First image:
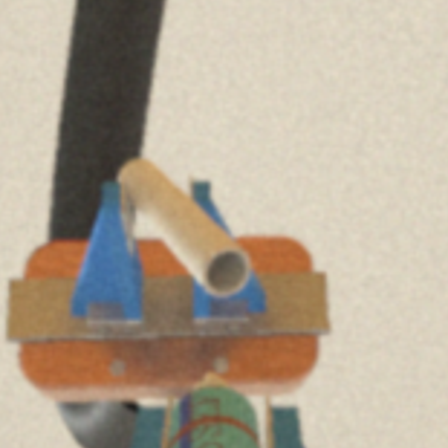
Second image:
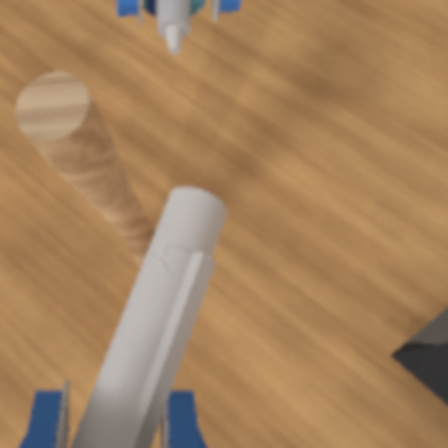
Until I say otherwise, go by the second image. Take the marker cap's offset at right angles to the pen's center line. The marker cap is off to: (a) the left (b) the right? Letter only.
b
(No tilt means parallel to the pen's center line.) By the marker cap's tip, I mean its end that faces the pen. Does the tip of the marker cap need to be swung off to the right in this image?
No.
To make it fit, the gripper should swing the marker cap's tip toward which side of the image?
Left
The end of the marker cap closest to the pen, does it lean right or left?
It leans right.
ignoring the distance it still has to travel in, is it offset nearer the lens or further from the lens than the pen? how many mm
further from the lens, 5 mm
